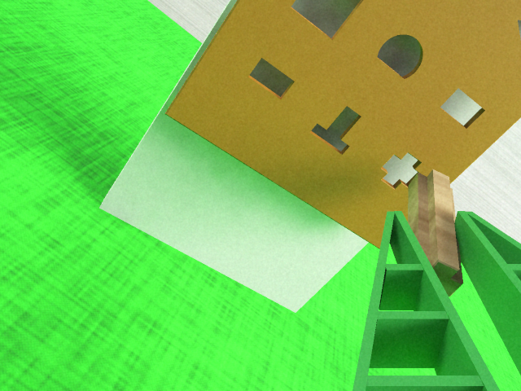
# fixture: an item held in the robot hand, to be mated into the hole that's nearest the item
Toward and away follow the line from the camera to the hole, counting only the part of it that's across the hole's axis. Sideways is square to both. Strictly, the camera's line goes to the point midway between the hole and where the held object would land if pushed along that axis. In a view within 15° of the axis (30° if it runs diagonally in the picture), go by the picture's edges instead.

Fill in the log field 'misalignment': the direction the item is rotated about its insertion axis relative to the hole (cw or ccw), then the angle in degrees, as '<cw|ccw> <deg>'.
ccw 14

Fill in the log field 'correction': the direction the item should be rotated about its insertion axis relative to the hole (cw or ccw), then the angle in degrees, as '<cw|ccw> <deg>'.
cw 14

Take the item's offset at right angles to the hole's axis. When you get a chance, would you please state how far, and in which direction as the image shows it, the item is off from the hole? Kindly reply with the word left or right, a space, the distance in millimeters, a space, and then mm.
right 4 mm

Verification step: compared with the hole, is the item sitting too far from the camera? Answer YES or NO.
YES

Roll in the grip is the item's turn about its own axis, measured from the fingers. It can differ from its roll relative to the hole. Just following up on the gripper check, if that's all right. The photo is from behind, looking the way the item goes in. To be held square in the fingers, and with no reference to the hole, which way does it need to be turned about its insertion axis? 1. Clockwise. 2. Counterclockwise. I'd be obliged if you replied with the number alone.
2

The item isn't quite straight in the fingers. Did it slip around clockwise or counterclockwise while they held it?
It slipped around clockwise, 21 degrees.

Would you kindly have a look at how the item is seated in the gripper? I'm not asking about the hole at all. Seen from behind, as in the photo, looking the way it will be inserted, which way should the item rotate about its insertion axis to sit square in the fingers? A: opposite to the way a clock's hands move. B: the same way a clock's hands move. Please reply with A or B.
A

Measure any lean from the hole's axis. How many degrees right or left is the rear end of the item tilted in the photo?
15° left.

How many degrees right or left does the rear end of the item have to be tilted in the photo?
15° right.
